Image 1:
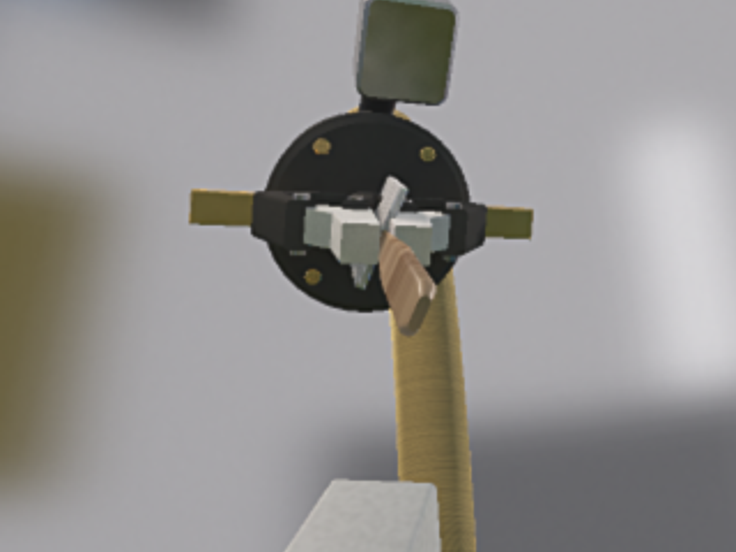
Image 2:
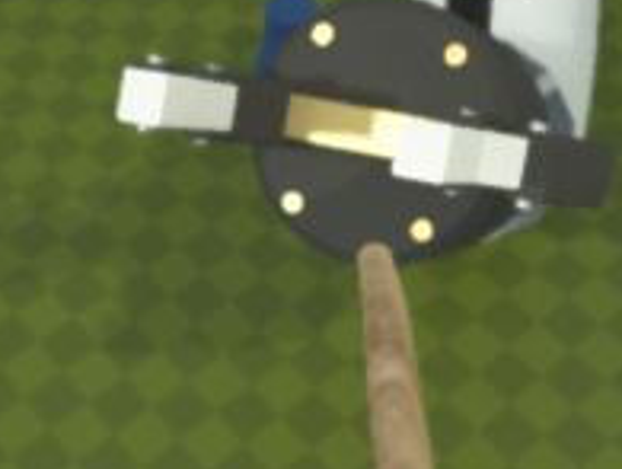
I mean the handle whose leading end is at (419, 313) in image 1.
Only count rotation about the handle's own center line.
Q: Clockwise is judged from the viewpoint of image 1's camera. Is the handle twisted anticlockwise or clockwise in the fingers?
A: Clockwise
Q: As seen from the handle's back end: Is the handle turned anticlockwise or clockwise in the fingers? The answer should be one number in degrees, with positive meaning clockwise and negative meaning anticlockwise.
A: -19
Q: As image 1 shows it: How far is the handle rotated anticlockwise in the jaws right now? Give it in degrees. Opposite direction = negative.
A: -19
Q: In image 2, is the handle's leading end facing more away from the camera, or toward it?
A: Away
